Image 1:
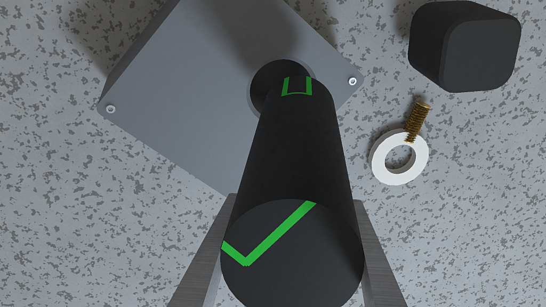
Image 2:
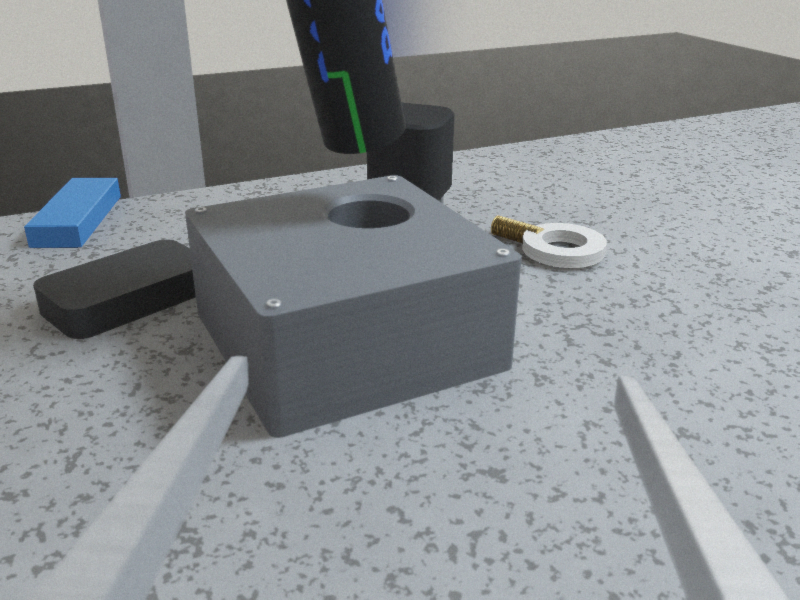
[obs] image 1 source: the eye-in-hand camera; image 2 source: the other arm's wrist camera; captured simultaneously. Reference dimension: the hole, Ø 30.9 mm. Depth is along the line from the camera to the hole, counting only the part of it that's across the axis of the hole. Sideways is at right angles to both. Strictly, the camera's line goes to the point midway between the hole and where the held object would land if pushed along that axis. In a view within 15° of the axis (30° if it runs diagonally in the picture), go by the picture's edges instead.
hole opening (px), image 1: [282, 91]
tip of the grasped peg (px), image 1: [298, 110]
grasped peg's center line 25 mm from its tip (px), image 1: [298, 129]
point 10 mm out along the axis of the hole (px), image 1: [286, 99]
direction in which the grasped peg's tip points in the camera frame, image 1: [0.06, -0.36, 0.93]
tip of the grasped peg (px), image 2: [364, 132]
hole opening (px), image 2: [368, 210]
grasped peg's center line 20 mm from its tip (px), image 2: [352, 80]
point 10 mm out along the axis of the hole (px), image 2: [368, 184]
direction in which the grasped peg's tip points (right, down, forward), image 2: [0.18, 0.77, 0.61]
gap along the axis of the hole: 29.1 mm
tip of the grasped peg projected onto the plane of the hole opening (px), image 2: [365, 208]
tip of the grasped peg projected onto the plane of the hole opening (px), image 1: [285, 87]
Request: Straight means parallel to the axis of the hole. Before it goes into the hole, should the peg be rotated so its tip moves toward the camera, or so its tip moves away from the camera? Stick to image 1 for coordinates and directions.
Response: It should be rotated so its tip moves toward the camera.
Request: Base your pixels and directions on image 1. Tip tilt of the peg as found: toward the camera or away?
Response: As found, the tip is tilted 12.0° away from the camera.
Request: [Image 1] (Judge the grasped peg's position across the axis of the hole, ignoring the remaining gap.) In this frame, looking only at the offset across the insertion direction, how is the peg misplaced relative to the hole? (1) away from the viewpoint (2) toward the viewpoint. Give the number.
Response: 2
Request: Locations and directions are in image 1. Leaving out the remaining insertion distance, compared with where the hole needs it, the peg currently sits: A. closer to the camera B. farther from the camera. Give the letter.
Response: A
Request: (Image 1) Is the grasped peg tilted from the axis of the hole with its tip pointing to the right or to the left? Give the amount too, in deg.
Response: right, 8.9°
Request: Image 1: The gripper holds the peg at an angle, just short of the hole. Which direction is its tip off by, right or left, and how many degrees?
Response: Right, 8.9 degrees
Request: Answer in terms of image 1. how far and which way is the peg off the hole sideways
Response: 2.2 mm right
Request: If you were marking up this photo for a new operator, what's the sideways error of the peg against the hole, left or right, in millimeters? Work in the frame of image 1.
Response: Right, 2.2 mm
